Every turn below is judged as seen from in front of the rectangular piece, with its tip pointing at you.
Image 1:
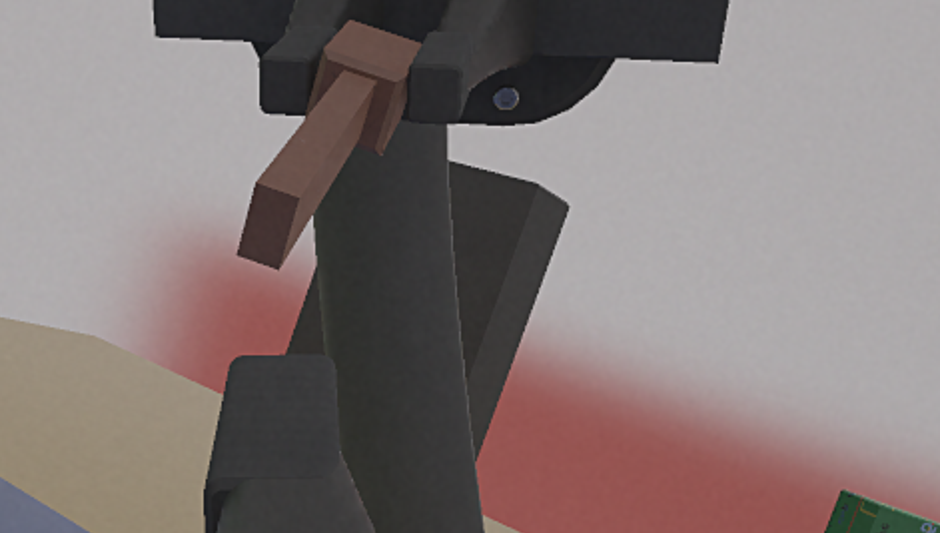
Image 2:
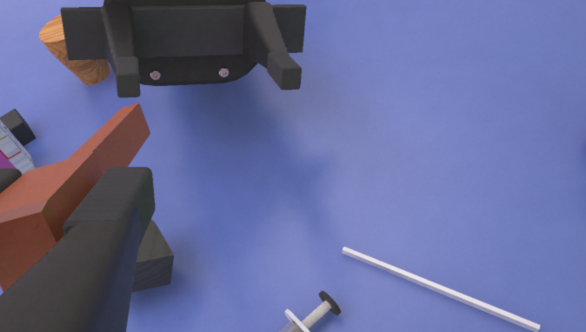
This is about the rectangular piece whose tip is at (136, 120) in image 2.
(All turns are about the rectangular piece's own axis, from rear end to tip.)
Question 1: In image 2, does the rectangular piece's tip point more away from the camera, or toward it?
Away

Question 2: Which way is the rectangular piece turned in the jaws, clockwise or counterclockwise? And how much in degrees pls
Clockwise, 15.6°

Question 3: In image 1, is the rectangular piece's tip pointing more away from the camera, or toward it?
Toward

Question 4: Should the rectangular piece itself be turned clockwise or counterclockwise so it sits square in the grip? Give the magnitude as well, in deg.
Counterclockwise, 15.6°
